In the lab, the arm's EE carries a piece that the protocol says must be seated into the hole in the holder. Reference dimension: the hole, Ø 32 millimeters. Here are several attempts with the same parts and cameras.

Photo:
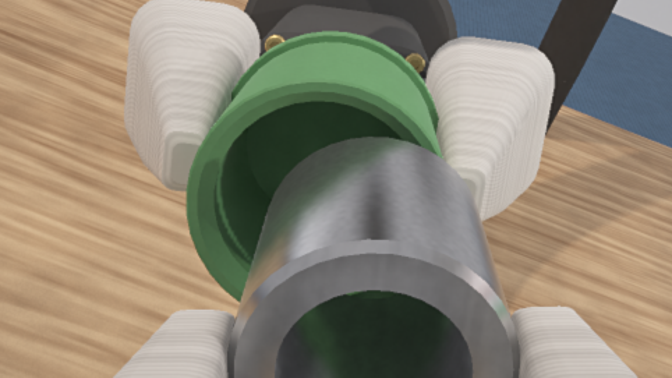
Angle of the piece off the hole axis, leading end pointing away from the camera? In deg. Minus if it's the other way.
-5
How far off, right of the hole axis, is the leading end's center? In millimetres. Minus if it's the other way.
8.3
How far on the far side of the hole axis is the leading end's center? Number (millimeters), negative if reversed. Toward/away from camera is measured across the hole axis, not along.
2.9
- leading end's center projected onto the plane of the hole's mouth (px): [373, 231]
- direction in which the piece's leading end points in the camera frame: [-0.01, -0.26, 0.97]

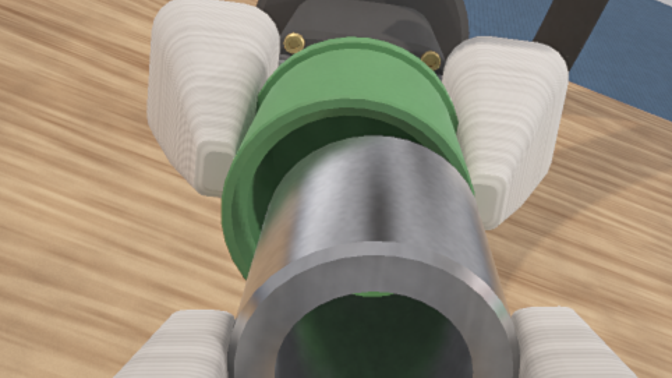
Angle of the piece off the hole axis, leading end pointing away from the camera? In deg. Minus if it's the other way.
-3
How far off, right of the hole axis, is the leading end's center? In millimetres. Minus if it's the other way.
3.8
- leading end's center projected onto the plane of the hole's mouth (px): [373, 218]
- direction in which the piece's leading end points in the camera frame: [-0.01, -0.27, 0.96]

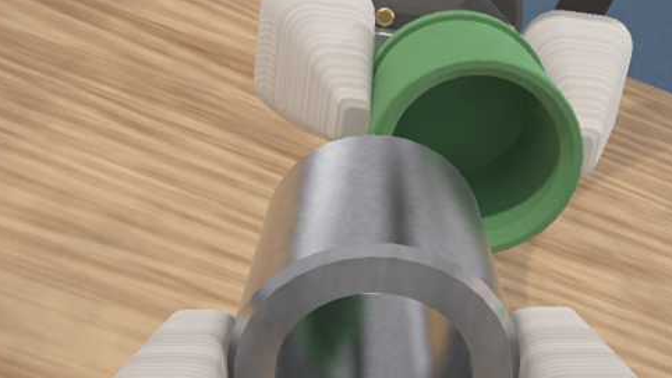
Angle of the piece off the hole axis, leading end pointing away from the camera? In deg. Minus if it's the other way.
-2
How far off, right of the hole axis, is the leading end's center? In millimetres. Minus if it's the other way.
-18.6
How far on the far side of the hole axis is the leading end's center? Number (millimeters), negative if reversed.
-3.5
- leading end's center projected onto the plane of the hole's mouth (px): [372, 161]
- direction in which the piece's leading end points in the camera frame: [-0.01, -0.28, 0.96]

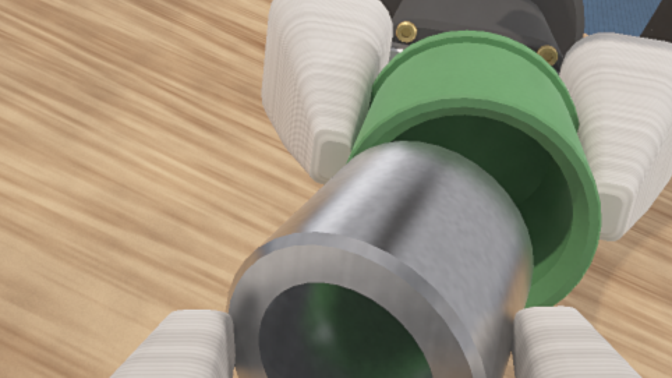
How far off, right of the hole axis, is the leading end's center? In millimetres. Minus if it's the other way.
-6.0
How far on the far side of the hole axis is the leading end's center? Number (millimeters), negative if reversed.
1.7
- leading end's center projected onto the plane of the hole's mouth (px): [424, 224]
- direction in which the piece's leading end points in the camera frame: [0.39, -0.23, 0.89]

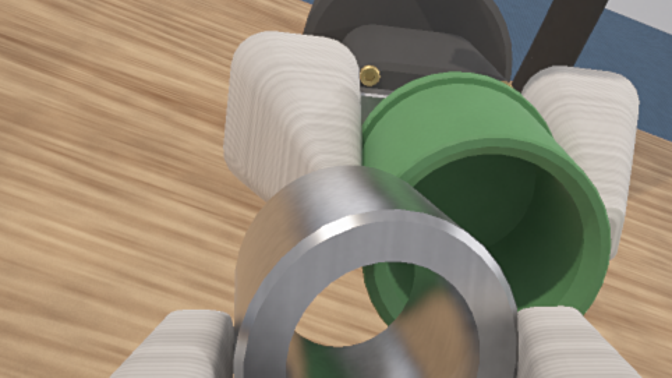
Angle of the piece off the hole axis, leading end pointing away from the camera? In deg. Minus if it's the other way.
10
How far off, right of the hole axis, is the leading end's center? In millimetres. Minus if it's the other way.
-21.6
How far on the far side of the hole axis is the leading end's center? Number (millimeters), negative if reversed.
-5.3
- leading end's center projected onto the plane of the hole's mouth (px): [345, 256]
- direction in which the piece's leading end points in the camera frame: [-0.22, 0.01, 0.98]
